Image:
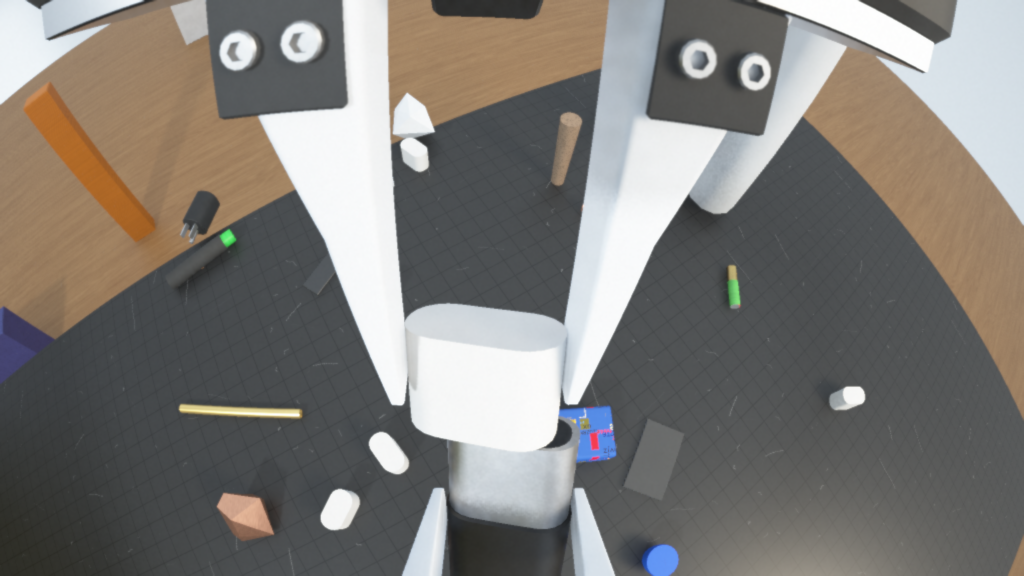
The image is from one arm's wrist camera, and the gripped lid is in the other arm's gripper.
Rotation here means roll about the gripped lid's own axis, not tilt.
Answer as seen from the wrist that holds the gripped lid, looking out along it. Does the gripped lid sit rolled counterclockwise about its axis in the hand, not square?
no

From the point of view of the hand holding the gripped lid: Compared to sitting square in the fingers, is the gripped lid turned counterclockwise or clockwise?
clockwise

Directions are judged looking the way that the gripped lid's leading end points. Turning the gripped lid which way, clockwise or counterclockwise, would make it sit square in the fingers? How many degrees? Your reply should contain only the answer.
counterclockwise, 17°
